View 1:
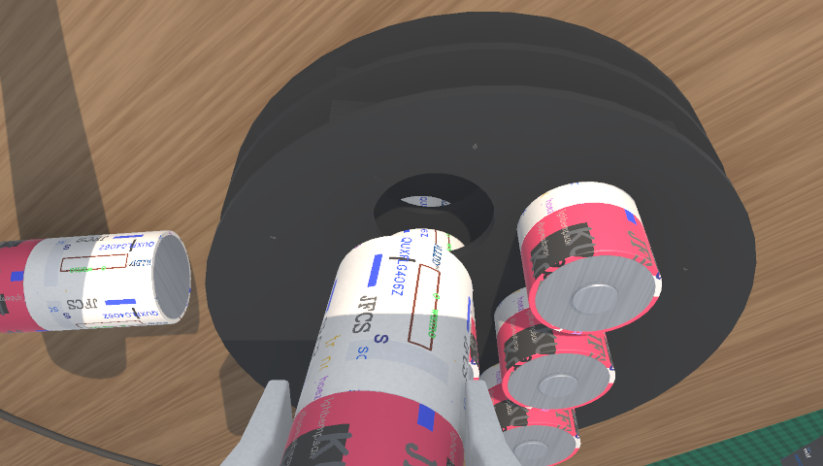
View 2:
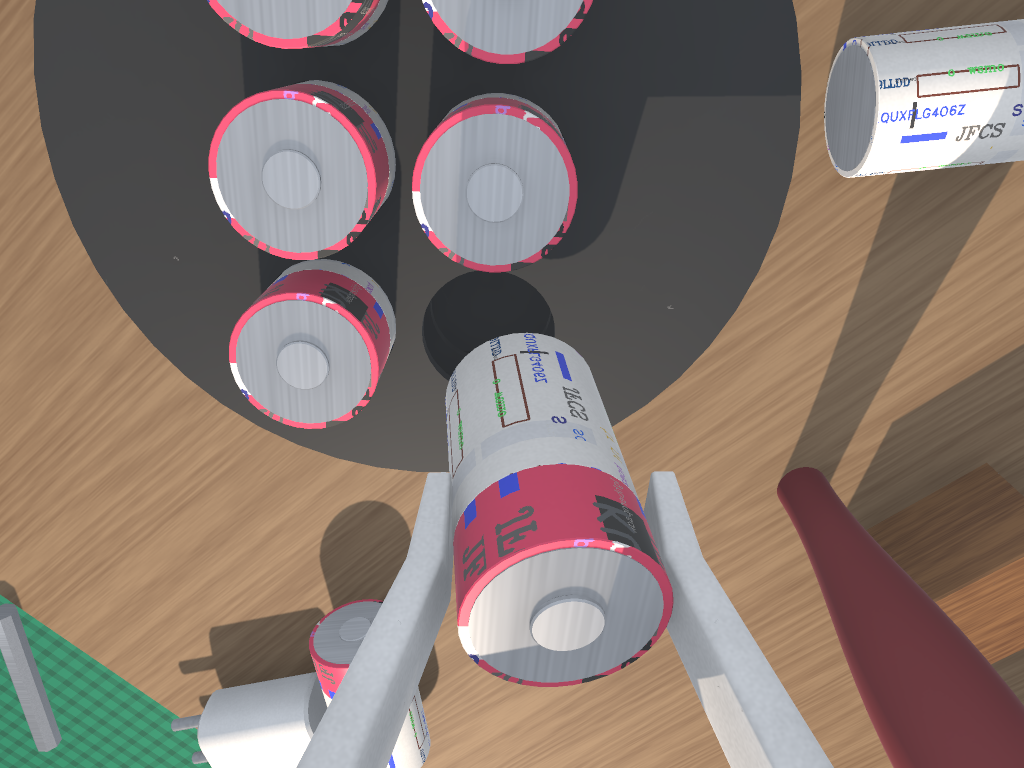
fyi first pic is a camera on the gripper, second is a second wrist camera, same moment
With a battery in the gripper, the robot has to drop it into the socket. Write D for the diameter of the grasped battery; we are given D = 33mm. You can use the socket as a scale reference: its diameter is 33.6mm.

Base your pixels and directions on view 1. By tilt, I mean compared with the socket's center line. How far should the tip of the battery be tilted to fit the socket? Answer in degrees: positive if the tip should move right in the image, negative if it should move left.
-6°

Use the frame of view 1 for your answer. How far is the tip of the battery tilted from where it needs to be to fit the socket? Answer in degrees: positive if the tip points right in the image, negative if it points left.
+6°

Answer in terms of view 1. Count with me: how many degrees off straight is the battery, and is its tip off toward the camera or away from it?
7 degrees, away from the camera.

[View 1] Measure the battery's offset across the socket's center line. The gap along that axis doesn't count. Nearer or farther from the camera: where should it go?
farther

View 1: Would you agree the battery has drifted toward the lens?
Yes

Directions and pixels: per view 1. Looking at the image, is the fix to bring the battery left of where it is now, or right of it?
The fix is to bring it right.

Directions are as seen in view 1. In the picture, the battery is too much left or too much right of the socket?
Too much left

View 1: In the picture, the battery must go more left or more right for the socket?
More right
